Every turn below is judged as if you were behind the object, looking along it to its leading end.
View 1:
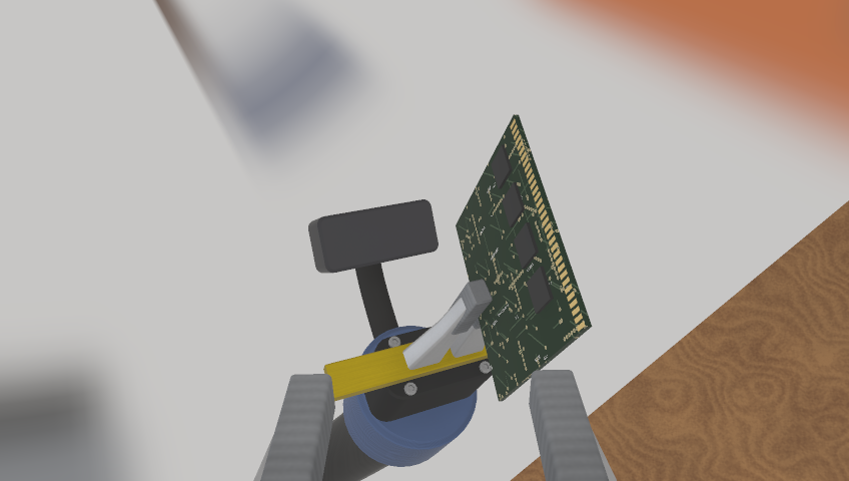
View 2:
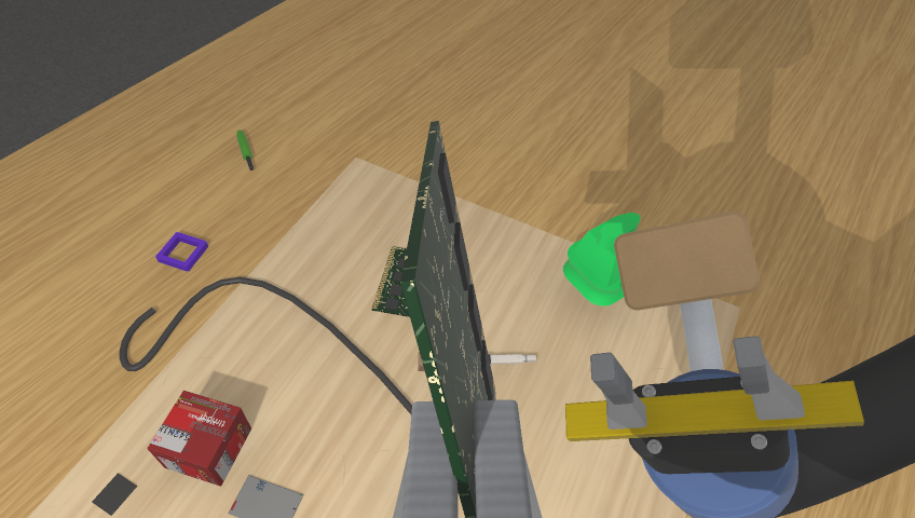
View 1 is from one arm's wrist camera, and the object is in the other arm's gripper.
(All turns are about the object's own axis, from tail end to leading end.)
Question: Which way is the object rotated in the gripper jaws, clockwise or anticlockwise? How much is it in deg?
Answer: anticlockwise, 10°

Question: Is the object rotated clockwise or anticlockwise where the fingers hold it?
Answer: anticlockwise
